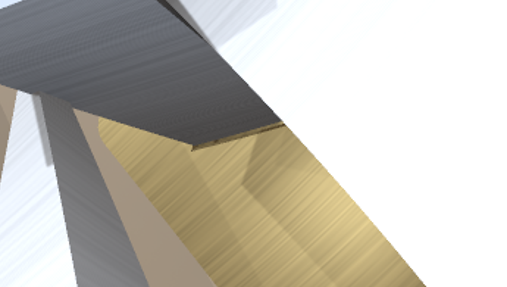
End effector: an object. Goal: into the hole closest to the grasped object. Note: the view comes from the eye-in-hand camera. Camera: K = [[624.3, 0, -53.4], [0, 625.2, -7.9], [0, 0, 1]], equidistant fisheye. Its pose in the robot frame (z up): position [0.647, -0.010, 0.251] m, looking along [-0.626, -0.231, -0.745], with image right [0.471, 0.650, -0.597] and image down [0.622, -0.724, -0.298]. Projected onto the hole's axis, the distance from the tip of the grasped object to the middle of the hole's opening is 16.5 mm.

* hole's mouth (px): (239, 103)
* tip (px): (236, 103)
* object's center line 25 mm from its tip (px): (215, 89)
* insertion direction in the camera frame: [0.60, 0.30, 0.75]
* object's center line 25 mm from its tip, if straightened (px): (218, 89)
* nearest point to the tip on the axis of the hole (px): (229, 96)
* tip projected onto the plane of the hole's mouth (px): (245, 110)

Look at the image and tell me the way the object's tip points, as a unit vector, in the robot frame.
[0.03, 0.02, -1.00]

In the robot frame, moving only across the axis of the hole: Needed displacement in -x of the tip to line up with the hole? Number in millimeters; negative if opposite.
+3.2

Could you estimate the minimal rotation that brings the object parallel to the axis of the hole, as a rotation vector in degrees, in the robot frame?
[-1, 2, 0]

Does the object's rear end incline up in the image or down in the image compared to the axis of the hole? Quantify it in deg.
up, 1°

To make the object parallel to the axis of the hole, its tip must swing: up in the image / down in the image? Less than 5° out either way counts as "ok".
ok

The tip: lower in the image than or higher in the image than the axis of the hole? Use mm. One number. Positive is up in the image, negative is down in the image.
-2.6

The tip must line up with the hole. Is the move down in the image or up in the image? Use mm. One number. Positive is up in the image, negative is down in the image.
+2.6

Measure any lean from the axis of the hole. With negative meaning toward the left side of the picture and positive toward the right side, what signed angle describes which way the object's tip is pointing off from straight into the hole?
+2°

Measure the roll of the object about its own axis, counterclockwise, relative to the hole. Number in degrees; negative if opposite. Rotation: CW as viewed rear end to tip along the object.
0
